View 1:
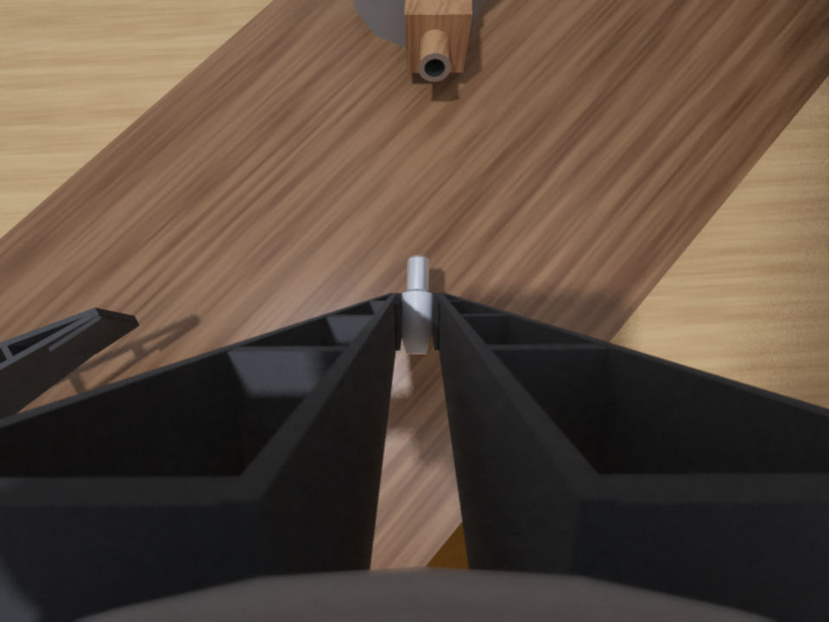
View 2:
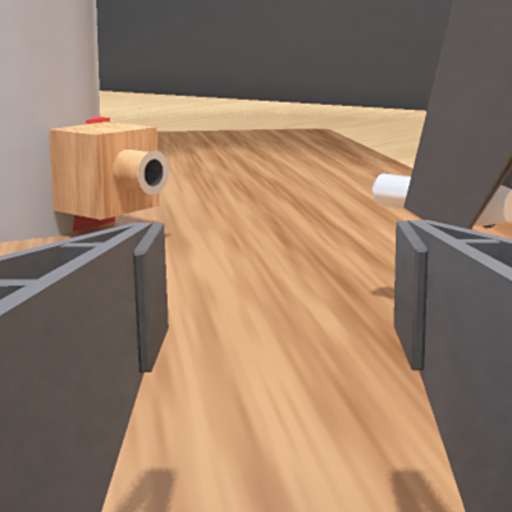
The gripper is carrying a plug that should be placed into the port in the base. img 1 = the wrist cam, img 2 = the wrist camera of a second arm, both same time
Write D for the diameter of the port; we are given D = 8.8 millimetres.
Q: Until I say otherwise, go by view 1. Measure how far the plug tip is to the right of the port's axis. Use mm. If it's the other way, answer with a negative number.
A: -6.7

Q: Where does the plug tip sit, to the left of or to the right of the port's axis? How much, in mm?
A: left, 6.7 mm

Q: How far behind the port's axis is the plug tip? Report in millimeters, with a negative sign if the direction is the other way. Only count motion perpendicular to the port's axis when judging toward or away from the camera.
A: -5.7

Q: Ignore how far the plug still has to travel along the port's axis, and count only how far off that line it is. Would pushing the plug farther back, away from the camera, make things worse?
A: No

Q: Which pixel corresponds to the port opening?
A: [434, 68]

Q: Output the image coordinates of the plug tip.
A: [418, 257]

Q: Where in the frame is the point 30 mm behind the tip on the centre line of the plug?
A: [416, 338]

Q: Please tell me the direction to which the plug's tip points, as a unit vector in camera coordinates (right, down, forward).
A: [0.03, -0.99, 0.17]

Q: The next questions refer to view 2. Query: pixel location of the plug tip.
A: [378, 189]

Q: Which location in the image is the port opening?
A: [153, 172]

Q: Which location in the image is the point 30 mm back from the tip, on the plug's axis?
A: [489, 203]

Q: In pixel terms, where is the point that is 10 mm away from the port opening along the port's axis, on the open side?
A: [176, 176]

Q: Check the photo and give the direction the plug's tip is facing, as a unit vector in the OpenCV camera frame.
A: [-0.78, -0.16, 0.60]

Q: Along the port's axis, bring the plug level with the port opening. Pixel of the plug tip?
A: [137, 157]

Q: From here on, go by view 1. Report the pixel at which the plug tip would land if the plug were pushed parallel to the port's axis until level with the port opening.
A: [418, 56]

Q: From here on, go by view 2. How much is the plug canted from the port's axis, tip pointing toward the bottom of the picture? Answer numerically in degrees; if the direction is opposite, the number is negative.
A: 0

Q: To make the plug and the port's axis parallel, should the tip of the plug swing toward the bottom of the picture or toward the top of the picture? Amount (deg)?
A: 0°
